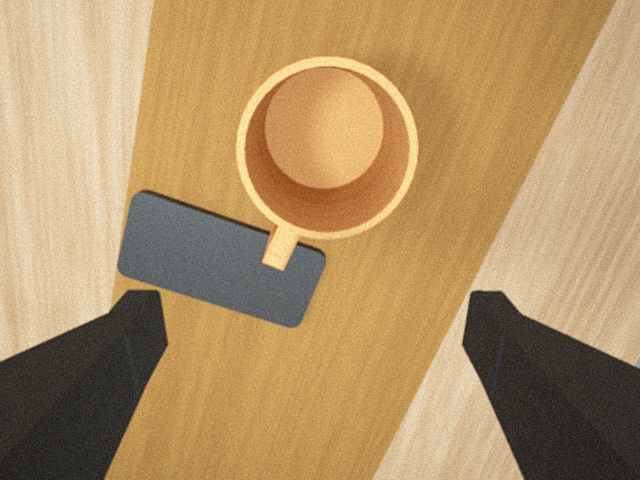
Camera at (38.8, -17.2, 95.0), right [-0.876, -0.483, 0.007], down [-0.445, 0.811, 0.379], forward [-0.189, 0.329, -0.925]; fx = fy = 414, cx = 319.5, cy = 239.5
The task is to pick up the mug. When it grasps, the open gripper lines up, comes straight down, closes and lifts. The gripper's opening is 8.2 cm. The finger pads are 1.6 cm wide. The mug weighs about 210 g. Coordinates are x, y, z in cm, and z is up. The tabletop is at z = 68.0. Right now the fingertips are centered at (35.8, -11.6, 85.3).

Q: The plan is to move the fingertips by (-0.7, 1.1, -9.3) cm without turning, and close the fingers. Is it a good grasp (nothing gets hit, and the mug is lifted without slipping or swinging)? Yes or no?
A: No

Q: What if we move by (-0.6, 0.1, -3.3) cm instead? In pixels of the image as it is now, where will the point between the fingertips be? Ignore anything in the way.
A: (330, 275)

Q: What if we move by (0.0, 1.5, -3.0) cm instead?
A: (295, 303)

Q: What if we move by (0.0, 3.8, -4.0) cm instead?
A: (269, 333)

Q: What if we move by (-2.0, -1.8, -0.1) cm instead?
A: (412, 298)

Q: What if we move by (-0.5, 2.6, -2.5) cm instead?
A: (292, 340)

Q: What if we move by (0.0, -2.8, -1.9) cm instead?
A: (361, 211)

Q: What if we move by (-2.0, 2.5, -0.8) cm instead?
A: (333, 389)

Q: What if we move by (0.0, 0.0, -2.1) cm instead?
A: (315, 283)
